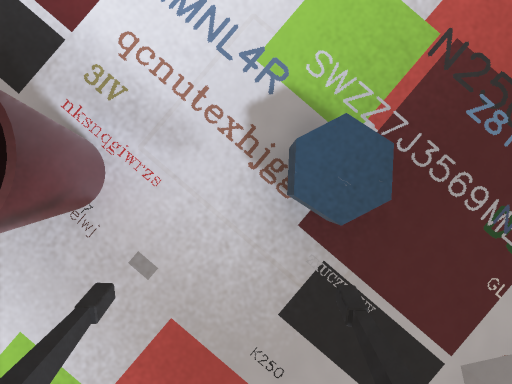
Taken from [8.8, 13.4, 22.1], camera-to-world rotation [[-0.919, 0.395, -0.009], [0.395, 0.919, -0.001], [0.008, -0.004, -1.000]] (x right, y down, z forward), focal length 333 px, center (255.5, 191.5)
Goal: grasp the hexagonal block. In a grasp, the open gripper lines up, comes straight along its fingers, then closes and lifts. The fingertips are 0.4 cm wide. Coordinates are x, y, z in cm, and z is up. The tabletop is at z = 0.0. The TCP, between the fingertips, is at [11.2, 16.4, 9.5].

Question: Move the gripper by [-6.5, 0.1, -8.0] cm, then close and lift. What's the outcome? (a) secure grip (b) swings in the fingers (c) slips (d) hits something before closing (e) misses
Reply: c

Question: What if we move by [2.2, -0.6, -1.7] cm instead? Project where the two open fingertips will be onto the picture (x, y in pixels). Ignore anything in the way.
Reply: [78, 286] and [273, 287]

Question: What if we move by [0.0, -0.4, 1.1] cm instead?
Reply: [96, 288] and [338, 290]
